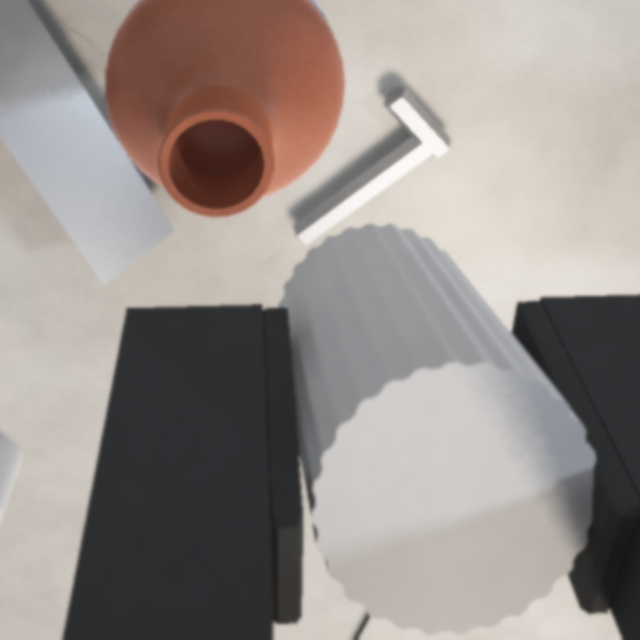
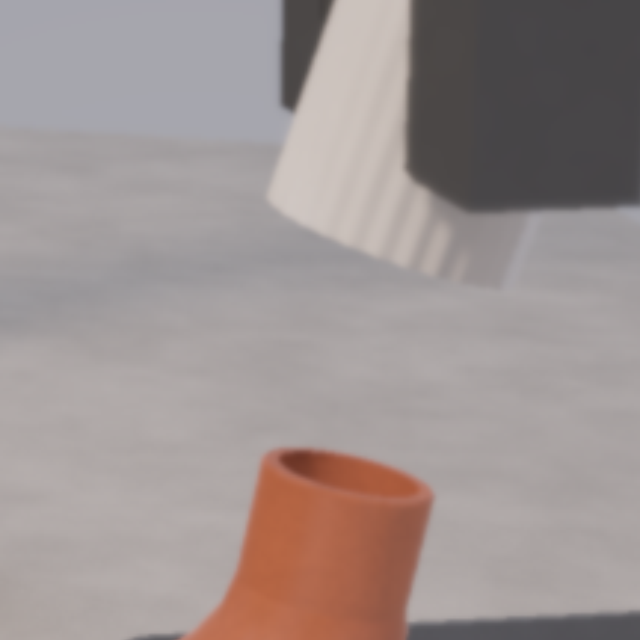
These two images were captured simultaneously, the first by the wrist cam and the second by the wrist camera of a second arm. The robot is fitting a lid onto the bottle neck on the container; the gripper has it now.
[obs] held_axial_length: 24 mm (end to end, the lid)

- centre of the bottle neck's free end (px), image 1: (216, 164)
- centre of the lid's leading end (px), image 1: (373, 317)
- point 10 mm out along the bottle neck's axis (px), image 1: (212, 200)
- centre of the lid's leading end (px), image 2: (390, 240)
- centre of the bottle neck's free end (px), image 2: (349, 473)
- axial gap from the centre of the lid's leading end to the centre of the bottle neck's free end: 22.2 mm
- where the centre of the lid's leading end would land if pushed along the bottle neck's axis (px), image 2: (324, 524)
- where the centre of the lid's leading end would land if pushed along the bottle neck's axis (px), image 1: (344, 212)

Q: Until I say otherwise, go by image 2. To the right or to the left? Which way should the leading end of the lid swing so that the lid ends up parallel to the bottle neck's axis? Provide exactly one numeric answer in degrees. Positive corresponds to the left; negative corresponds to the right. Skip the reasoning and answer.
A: -7

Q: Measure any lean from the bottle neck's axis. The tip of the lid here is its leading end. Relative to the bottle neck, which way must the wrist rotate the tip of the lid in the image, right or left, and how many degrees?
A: Right, 7 degrees

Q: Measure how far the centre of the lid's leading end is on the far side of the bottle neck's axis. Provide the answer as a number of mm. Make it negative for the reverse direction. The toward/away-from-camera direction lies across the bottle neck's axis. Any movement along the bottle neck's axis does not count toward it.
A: -17.8

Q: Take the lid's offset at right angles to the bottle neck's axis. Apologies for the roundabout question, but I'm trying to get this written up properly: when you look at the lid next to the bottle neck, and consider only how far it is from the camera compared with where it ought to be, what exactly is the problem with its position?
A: It's too close to the camera

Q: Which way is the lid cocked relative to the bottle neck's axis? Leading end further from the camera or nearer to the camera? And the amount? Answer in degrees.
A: 1° further

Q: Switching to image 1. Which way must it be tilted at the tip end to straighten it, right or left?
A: right

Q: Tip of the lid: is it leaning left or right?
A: Left.
